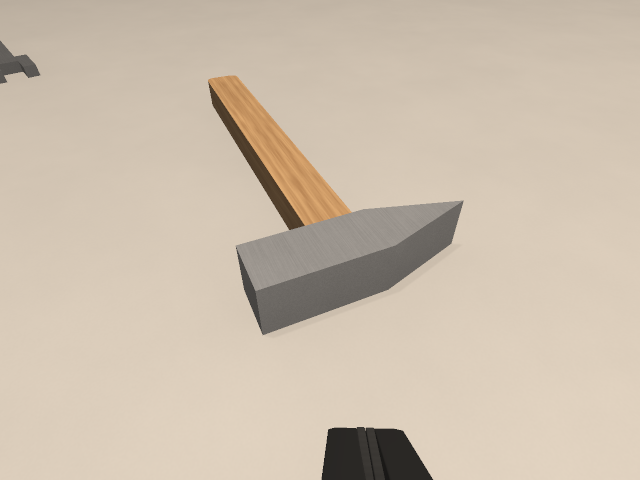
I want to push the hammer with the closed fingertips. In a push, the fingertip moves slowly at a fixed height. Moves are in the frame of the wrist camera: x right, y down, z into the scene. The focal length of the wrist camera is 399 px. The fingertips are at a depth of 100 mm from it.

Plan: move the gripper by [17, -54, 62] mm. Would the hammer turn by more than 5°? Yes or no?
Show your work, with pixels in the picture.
The push goes from [364, 435] to [388, 227].
In the picture, it goes mostly up.
The center of mass is at [328, 240]. Projected to the push's height, it's at [328, 249].
The push's line passes right of the center of mass.
Pushing up, right of the center of mass, turns it counterclockwise.
Answer: Yes

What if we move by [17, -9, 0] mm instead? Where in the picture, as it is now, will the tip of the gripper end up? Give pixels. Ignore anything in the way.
[433, 398]

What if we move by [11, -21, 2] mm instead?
[408, 348]
